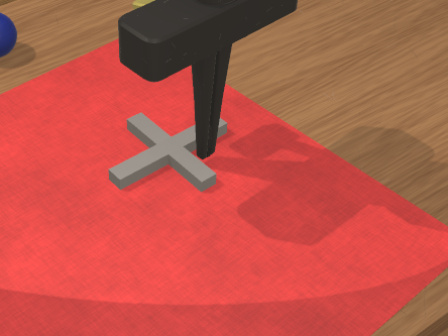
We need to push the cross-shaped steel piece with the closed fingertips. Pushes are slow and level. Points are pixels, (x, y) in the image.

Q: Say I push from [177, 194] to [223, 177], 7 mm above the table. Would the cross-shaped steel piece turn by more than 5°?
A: Yes

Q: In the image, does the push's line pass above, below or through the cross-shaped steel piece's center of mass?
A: Below it

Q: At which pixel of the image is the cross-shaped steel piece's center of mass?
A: [169, 150]
